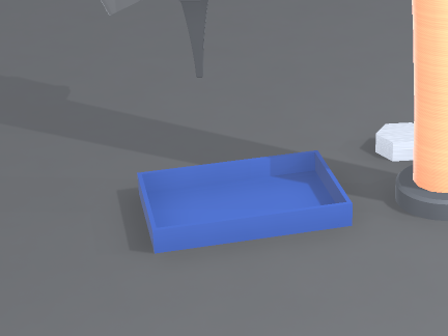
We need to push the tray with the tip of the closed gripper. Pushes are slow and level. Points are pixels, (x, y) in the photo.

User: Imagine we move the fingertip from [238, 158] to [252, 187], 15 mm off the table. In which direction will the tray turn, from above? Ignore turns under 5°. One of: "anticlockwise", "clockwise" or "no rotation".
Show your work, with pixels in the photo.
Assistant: In the photo, it goes mostly down.
The center of mass is at [241, 203]. Projected to the push's height, it's at [241, 195].
The push's line passes right of the center of mass.
Pushing down, right of the center of mass, turns it clockwise.
Answer: clockwise
